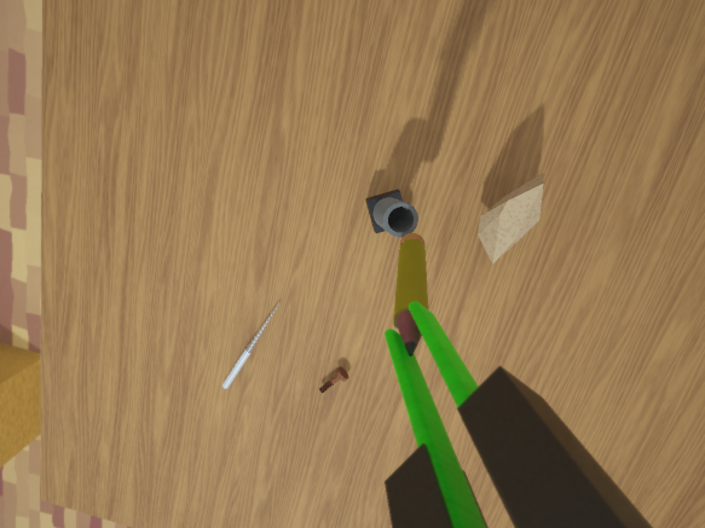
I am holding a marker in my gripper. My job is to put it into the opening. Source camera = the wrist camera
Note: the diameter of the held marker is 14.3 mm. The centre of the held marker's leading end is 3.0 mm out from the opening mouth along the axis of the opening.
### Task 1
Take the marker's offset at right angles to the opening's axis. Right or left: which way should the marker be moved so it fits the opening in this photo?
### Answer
left
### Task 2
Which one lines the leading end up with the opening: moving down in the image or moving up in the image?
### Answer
up
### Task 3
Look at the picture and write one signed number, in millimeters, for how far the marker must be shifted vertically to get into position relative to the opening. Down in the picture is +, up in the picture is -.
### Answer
-14 mm
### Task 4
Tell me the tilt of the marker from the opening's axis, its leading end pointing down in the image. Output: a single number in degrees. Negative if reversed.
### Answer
-13
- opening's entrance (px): [400, 219]
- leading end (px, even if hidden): [412, 243]
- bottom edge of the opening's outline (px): [400, 232]
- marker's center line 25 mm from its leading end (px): [412, 262]
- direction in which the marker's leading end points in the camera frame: [0.19, -0.43, 0.88]
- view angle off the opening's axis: 15 deg
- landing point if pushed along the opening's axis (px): [411, 242]
